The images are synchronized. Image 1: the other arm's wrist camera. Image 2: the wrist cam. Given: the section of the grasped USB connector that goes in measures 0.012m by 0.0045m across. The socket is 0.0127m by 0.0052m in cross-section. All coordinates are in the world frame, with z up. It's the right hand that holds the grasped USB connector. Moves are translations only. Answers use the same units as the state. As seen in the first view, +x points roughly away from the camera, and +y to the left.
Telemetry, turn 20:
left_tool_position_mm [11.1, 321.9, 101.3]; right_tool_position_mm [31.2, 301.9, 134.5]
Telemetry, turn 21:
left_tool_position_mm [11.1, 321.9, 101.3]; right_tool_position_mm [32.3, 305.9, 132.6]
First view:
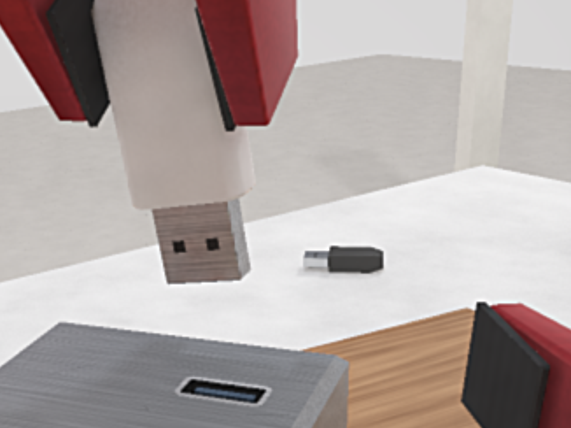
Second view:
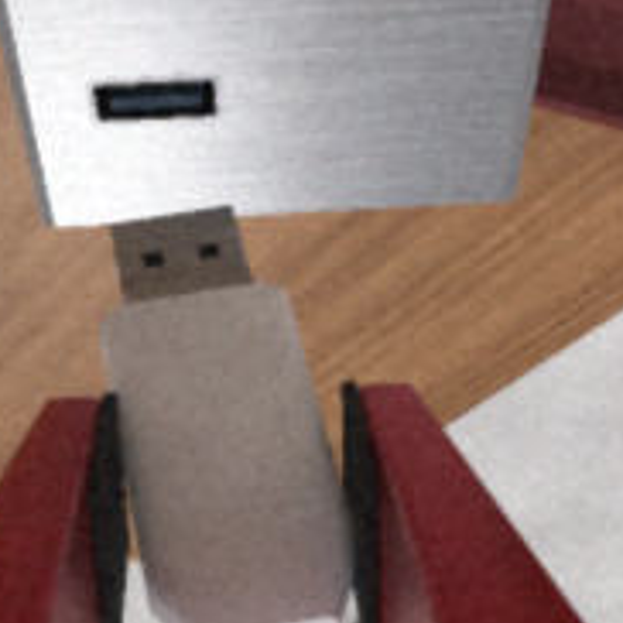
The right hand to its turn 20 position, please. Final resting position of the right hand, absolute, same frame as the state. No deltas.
[31.2, 301.9, 134.5]
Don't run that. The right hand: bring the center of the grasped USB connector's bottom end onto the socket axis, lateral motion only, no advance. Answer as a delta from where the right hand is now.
[-0.3, -1.6, 0.0]
